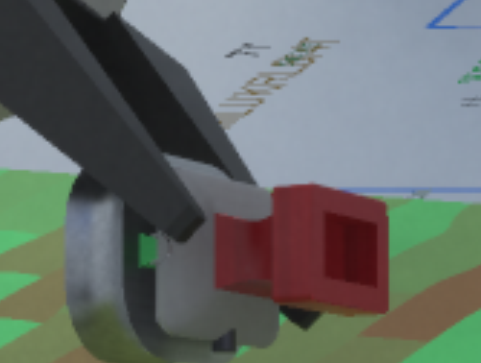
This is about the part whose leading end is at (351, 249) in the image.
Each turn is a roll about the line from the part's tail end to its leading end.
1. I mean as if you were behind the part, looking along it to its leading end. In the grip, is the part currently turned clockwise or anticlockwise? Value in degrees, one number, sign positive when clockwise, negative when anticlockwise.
16.1
